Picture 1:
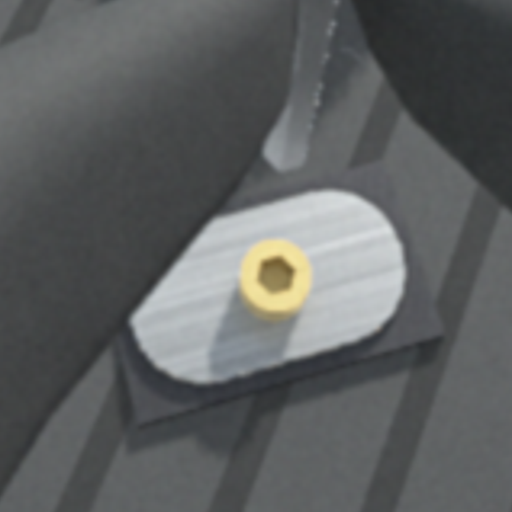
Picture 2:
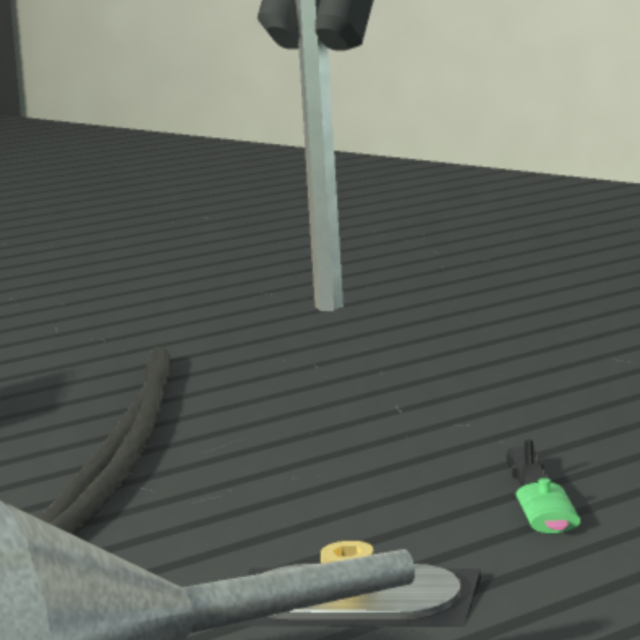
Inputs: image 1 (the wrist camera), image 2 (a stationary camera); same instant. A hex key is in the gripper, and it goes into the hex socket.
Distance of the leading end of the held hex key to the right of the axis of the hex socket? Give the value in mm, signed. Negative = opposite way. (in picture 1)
-1.7

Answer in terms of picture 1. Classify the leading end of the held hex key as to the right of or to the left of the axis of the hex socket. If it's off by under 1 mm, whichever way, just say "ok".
Left

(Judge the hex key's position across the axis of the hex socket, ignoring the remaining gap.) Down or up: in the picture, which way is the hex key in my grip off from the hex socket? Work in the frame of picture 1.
up

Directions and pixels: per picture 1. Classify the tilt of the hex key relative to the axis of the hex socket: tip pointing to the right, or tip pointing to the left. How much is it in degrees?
Right, 1°

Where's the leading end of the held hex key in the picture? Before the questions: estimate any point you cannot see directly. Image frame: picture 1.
(285, 150)

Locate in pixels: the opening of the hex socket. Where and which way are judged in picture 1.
(276, 274)

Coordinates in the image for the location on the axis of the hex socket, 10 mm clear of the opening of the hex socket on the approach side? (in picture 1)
(279, 260)

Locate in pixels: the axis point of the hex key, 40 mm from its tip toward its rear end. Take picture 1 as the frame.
(305, 31)

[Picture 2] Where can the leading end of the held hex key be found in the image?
(329, 308)

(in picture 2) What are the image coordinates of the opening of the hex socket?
(346, 551)

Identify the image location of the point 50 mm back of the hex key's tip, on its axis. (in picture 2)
(314, 65)

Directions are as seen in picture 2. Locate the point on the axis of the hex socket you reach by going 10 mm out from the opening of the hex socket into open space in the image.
(343, 508)

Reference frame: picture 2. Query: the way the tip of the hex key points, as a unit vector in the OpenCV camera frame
[0.03, 0.94, 0.33]

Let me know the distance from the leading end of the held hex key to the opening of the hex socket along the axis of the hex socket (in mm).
55.7 mm

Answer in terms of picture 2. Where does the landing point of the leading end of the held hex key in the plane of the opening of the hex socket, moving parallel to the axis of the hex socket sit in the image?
(347, 557)

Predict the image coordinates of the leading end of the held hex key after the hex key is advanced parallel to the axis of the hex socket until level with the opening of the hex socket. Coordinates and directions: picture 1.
(265, 254)

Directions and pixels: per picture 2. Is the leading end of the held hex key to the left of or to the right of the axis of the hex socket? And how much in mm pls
0.0 mm
